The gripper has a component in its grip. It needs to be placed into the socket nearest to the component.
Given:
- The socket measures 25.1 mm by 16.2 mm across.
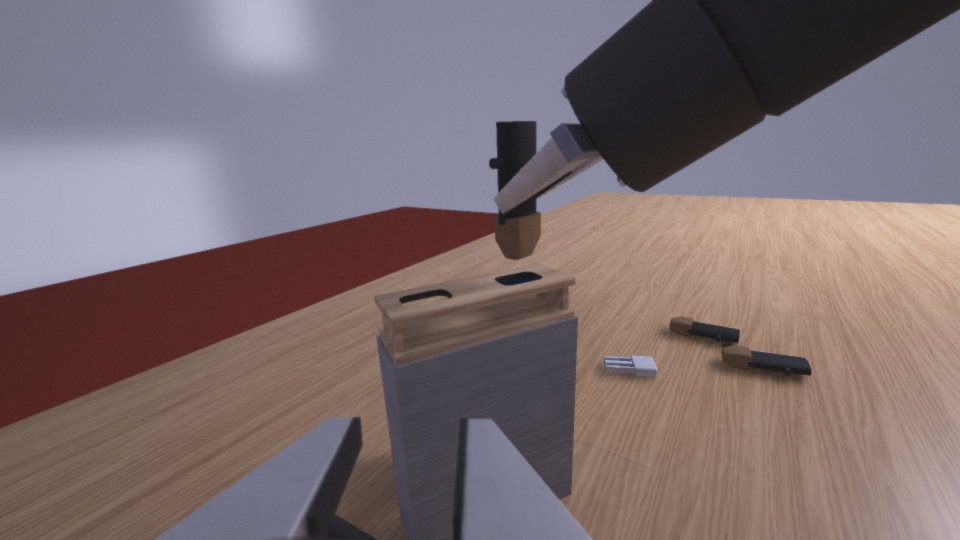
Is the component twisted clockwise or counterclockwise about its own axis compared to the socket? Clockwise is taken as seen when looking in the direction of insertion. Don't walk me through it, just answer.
counterclockwise
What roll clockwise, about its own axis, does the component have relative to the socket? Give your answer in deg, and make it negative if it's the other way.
-19
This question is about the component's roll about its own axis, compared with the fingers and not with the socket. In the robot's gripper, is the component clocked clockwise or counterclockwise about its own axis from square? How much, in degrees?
clockwise, 17°
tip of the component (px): [518, 255]
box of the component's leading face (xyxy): [502, 251, 534, 260]
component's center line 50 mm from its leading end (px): [517, 158]
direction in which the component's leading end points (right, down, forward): [0.04, 0.95, 0.31]
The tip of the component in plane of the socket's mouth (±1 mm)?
no
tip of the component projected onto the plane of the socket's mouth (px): [518, 278]
